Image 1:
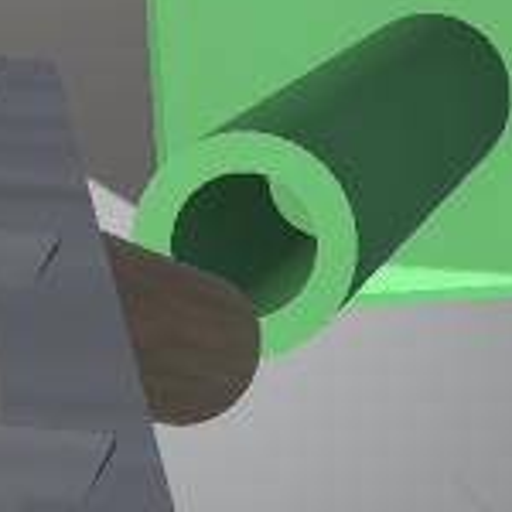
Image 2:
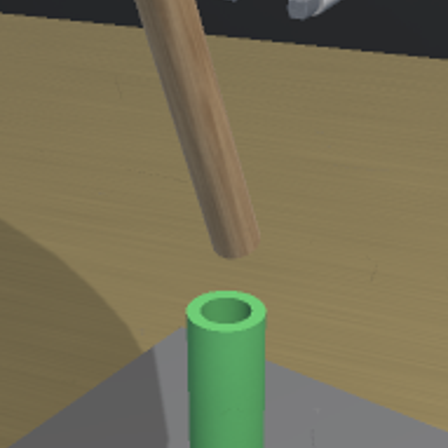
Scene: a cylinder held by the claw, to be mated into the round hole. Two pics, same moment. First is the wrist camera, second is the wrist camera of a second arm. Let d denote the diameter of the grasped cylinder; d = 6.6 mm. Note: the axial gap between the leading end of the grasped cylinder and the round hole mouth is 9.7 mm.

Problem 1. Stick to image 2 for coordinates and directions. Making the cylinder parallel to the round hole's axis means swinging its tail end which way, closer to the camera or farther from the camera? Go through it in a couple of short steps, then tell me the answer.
If it were straight, the cylinder would be seen about 62° from end-on
It's seen about 49° from end-on
Its tail end leans 62 - 49 = 13° closer to the camera, so its tip points farther from the camera
Answer: farther
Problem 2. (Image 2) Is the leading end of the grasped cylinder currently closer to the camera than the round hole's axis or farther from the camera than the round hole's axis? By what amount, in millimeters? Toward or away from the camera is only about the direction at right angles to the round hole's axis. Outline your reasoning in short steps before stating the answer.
Image 2: tip at [236, 241], round hole at [226, 310]
Image 1: tip at [186, 348], round hole at [243, 245]
Let g be the gap along the axis, d the offset away from image 2's camera, and s the offset to the right in image 2
s ≈ 1.5 mm
In image 2 it looks 9.3 mm out along the axis: 0.86 g + 0.52 d = 9.3
In image 1 it looks 2.0 mm across the axis (down is positive): 1.0 d + 0.02 s = 2.0
Solving: g = 9.6 mm, d = 2.0 mm
Answer: 2.0 mm farther
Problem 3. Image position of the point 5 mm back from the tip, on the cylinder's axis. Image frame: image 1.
[155, 339]
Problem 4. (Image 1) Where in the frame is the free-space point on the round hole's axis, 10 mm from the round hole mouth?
[182, 294]
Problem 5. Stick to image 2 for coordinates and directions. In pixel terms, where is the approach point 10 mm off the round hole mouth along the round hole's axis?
[225, 246]
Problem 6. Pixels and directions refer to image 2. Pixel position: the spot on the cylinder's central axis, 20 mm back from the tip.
[202, 125]
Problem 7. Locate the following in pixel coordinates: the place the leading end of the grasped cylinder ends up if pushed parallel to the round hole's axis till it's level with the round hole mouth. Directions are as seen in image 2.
[236, 303]
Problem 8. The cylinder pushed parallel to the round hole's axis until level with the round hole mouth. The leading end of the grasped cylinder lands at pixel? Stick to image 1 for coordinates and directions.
[246, 295]
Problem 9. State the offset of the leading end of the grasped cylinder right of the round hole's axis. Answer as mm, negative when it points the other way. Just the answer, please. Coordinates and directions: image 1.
0.1
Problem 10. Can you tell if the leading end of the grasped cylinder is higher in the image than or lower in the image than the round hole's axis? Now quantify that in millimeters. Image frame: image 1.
2.4 mm lower
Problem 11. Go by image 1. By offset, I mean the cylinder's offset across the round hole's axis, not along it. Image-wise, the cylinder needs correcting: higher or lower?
Higher
